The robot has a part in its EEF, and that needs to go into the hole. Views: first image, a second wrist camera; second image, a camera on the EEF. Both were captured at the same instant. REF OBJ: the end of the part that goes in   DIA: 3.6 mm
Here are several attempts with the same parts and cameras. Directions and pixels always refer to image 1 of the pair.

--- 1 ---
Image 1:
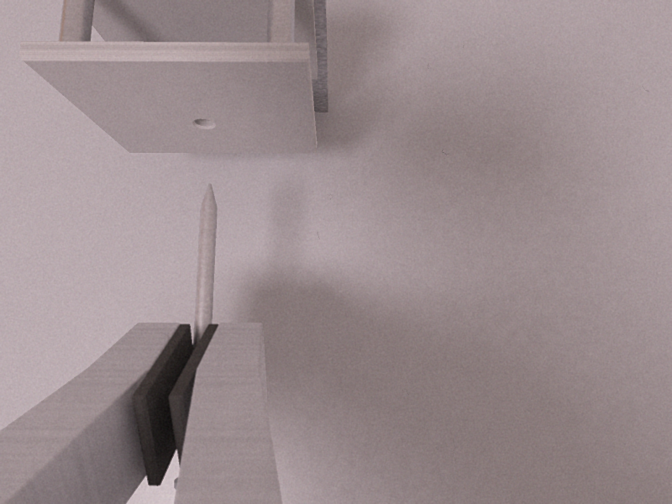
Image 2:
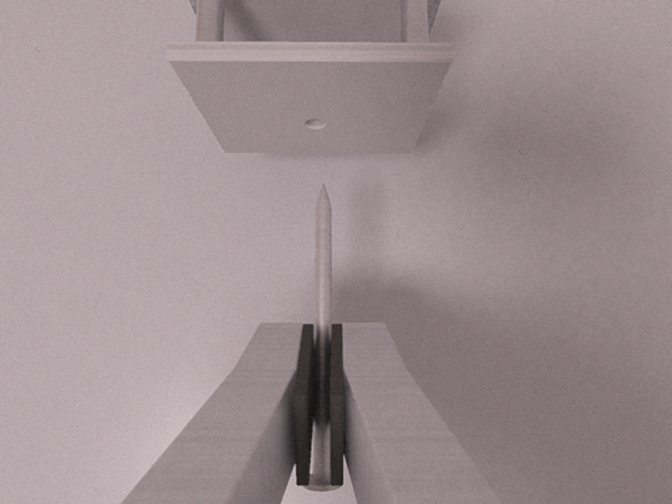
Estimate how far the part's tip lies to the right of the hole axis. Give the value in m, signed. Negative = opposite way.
+0.0019
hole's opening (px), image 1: [204, 124]
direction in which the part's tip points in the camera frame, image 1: [0.00, -0.99, 0.17]
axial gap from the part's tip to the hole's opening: 0.0137 m

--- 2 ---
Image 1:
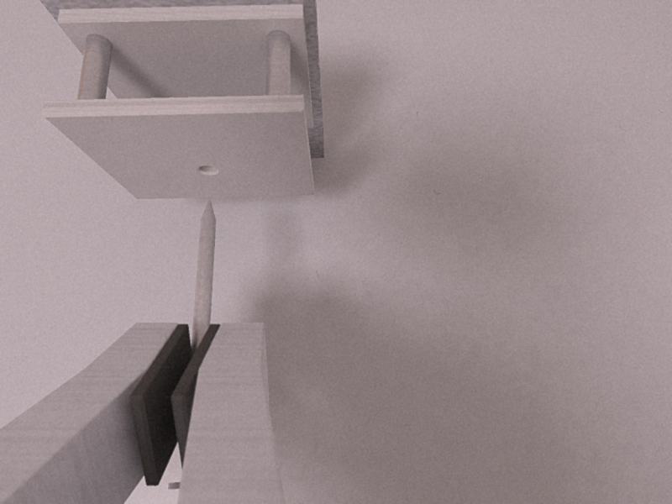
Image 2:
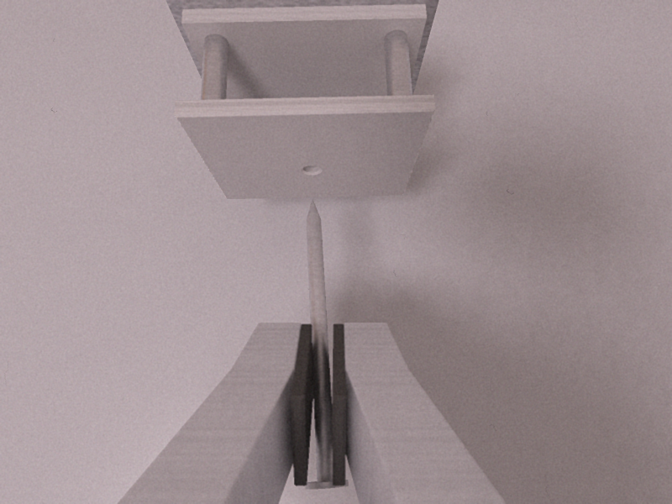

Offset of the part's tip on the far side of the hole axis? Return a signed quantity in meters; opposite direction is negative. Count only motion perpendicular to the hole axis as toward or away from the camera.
+0.0025

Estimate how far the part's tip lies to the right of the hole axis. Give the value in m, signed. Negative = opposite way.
+0.0008
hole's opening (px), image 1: [207, 170]
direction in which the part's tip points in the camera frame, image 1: [-0.07, -0.90, 0.43]
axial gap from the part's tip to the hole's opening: 0.0067 m

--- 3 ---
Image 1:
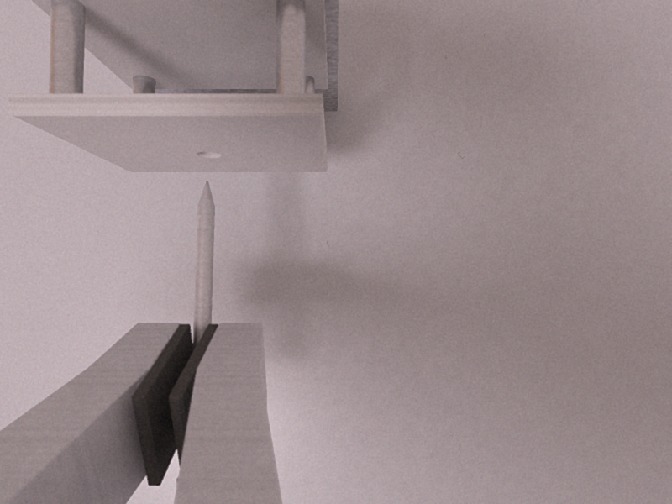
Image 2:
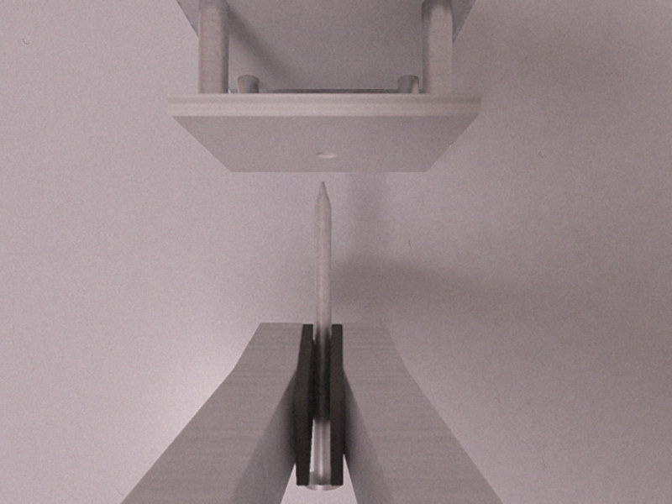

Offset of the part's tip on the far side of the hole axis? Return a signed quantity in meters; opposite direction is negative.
+0.0023

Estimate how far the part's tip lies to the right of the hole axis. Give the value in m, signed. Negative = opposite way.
-0.0003
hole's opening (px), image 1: [209, 154]
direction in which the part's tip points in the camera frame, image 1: [0.00, -0.99, 0.12]
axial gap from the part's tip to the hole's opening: 0.0052 m

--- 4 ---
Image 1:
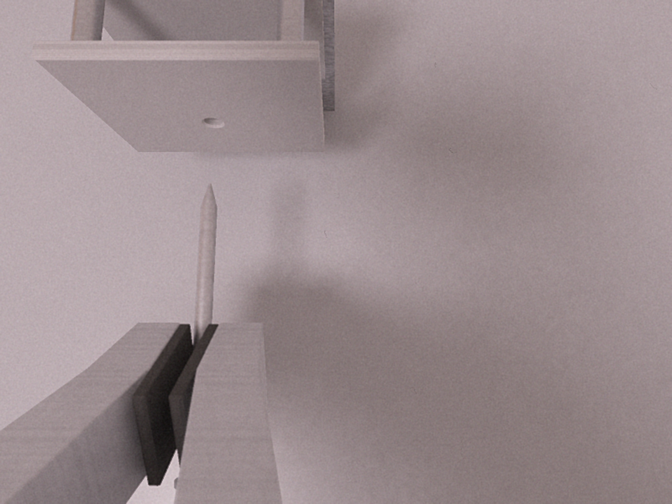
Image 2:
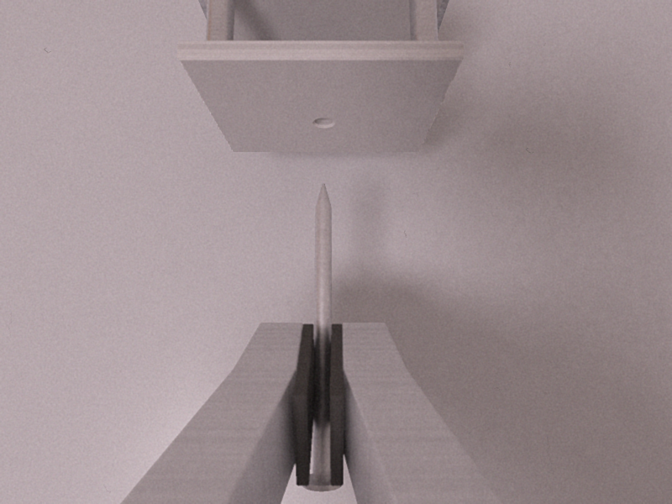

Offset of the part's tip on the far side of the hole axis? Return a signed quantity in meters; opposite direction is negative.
0.0000

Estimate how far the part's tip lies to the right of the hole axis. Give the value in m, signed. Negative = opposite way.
0.0000
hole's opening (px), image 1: [213, 123]
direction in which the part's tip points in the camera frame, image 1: [0.00, -0.99, 0.17]
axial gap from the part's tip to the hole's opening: 0.0141 m

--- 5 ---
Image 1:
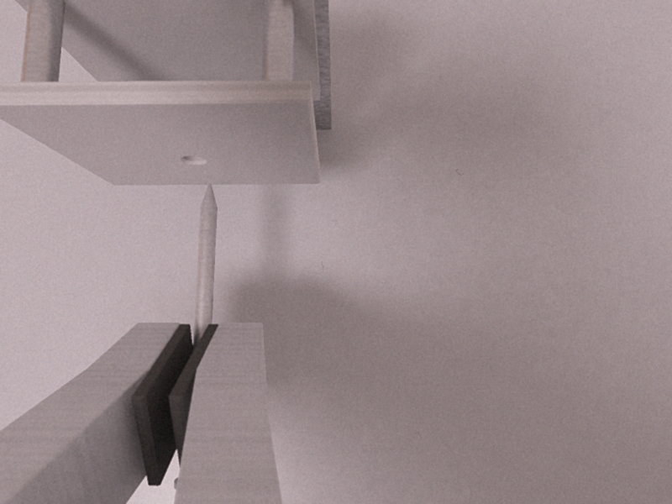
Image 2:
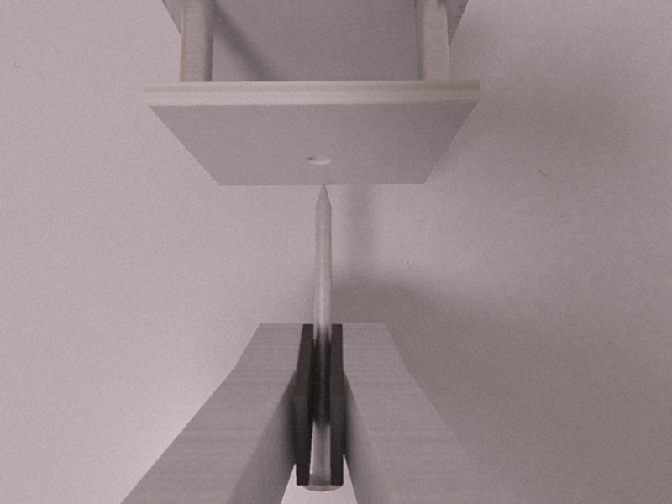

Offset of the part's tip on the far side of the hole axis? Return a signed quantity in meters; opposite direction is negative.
+0.0085

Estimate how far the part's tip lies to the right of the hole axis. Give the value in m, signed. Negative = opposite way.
+0.0034
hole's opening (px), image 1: [193, 160]
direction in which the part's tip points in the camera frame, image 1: [0.00, -0.99, 0.17]
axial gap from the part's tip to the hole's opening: 0.0020 m
